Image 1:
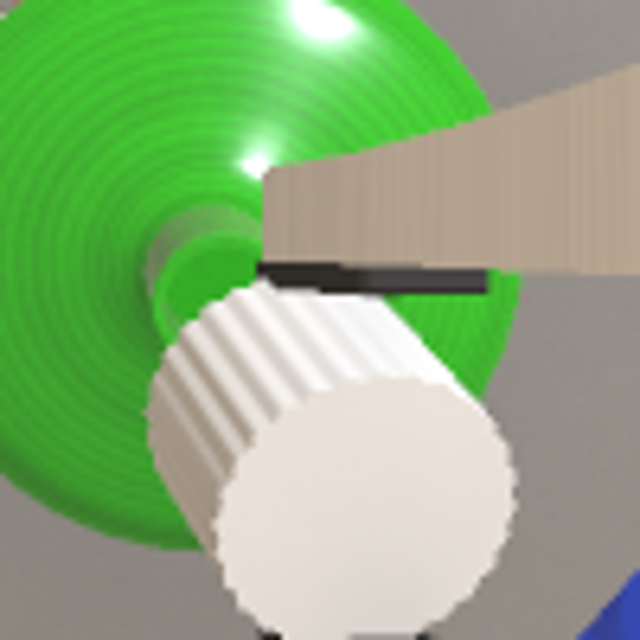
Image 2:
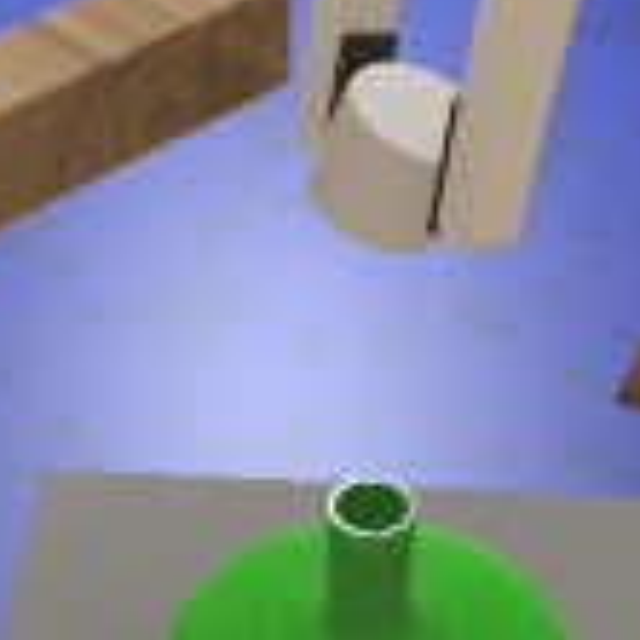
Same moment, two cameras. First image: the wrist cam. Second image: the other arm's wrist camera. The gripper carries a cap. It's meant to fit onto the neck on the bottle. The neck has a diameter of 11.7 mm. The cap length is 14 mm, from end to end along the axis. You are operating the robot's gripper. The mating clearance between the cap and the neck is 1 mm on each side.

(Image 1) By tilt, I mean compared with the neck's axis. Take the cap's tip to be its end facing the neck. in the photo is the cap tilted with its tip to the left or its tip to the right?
left

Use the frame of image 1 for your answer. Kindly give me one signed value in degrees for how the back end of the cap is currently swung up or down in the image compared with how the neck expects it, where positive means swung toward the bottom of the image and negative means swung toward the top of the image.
+13.6°

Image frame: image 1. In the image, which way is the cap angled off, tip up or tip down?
Tip up

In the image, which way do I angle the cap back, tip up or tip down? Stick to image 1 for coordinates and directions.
Tip down

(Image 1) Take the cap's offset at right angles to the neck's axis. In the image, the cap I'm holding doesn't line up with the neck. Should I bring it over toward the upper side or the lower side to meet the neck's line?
lower

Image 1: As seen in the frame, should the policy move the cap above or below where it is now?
Below

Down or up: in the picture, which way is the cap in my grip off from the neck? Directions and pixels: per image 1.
up

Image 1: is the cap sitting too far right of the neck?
yes
